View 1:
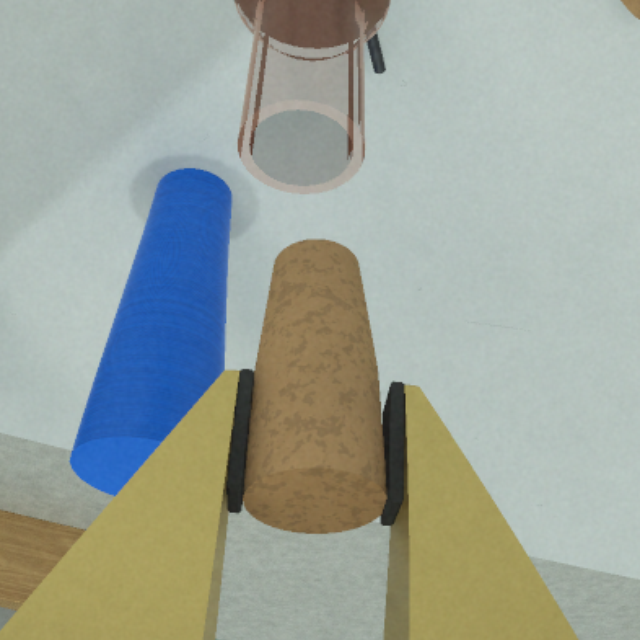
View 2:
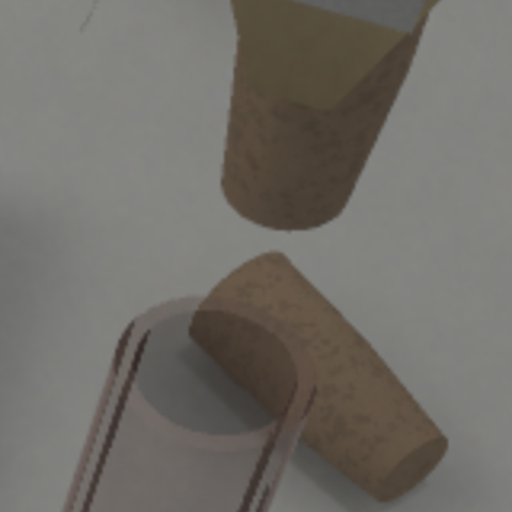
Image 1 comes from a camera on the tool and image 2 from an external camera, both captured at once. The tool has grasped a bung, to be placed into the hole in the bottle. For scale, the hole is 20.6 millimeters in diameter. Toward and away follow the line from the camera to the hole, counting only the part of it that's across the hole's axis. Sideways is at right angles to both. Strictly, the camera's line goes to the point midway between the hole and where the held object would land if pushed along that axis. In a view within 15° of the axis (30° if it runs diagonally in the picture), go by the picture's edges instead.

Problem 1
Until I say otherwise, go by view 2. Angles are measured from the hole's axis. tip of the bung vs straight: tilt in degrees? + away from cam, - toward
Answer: -3°

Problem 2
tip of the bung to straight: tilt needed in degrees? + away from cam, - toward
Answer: +3°

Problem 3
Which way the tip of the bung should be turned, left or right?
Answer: It should be turned to the left.

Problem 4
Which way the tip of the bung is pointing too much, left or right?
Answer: It points too much to the right.

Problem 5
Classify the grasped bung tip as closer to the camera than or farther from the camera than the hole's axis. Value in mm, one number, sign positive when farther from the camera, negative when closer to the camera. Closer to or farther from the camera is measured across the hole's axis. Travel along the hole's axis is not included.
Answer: 4.3

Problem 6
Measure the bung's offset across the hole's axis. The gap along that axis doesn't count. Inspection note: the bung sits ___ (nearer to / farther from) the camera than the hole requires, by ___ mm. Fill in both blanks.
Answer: Farther from, 4.3 mm
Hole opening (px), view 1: [301, 149]
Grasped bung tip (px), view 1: [316, 269]
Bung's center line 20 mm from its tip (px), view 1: [316, 360]
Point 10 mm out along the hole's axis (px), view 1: [298, 184]
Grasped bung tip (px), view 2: [285, 186]
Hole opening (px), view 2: [215, 372]
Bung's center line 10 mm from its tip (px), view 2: [302, 126]
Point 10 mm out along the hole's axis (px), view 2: [233, 322]
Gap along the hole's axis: 30.9 mm
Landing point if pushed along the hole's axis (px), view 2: [225, 348]
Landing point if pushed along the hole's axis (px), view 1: [322, 151]
